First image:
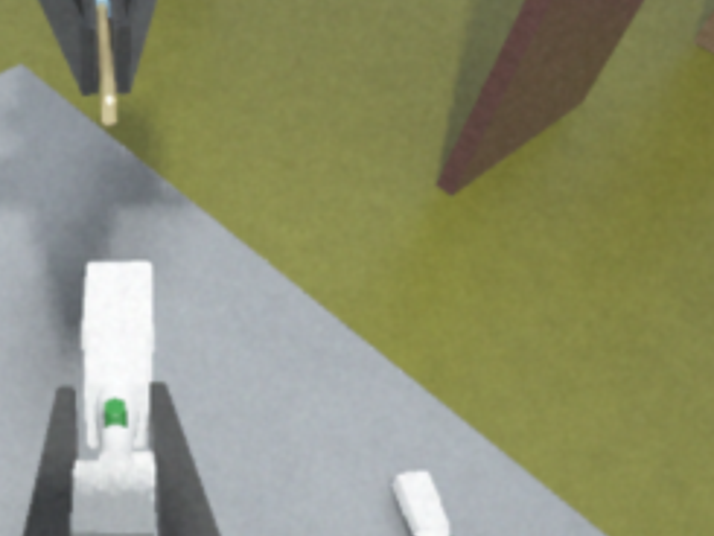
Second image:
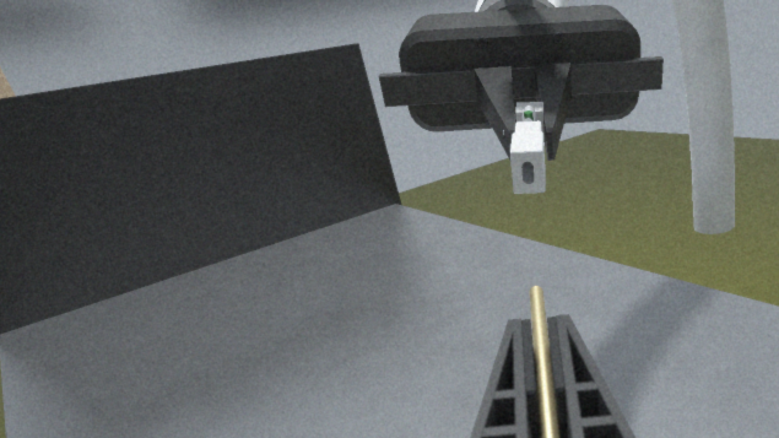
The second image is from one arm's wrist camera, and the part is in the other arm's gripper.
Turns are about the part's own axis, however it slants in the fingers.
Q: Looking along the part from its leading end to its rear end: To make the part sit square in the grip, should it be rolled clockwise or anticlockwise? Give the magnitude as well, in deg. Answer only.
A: 0°
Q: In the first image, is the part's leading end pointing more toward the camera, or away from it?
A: away
